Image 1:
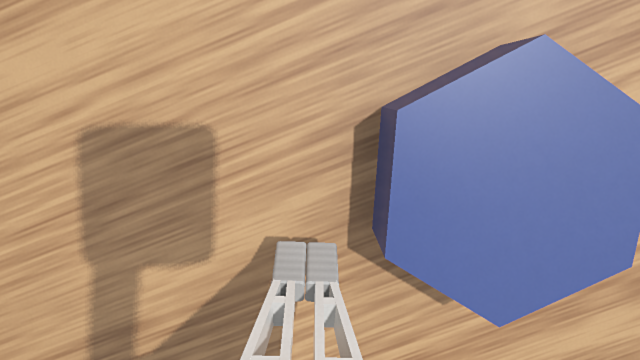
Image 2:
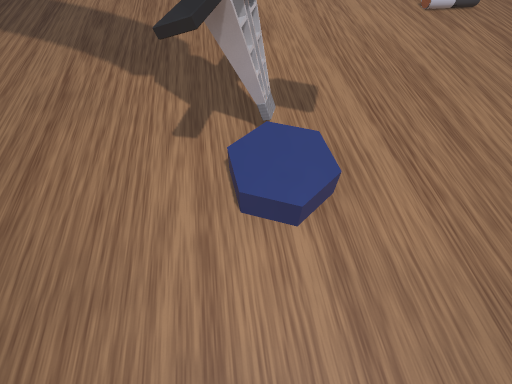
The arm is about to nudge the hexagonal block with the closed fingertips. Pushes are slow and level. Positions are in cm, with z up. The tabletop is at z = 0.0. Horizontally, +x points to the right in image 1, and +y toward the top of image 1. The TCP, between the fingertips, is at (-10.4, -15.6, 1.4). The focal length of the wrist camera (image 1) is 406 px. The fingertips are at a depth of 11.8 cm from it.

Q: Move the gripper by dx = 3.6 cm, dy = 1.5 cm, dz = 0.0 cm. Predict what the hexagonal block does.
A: It slides along with almost no turn.

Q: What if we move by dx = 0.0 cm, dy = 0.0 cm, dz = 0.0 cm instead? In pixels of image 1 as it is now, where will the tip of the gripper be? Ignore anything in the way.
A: (306, 252)

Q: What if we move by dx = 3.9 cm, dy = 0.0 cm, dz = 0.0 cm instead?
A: (439, 250)

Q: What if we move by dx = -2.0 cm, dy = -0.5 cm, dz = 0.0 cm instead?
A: (239, 267)
